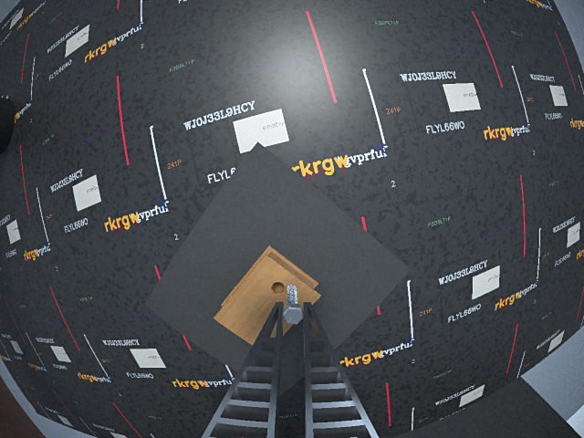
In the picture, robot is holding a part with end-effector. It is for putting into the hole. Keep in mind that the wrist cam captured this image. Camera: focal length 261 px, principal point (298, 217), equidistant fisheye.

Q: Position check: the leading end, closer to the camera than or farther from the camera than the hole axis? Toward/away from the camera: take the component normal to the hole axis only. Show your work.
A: Leading end at (291, 288), hole at (278, 288)
Gap along the axis ≈ 1.8 mm
Pushed straight in, it lands at (291, 287)
Its miss has a component of 2.1 px closer to the camera
Scale that way ≈ 1.49 px/mm
Offset = 2.1 / 1.49 = 1.4 mm
Final answer: closer

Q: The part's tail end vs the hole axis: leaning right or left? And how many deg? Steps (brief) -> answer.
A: Leading end at (291, 288)
30 mm back along its center line: (293, 313)
If it were straight, that would be at (291, 313)
The difference has a component of 1.8 px right
At about 2.04 px/mm, that's 1.8 / 2.04 = 0.9 mm
Its tail end leans asin(0.9 / 30) = 2° that way, so its leading end points left
Final answer: 2° right
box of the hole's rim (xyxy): [271, 282, 284, 293]
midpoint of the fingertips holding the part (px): (293, 306)
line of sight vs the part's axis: 24°
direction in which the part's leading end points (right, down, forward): [-0.04, -0.14, 0.99]
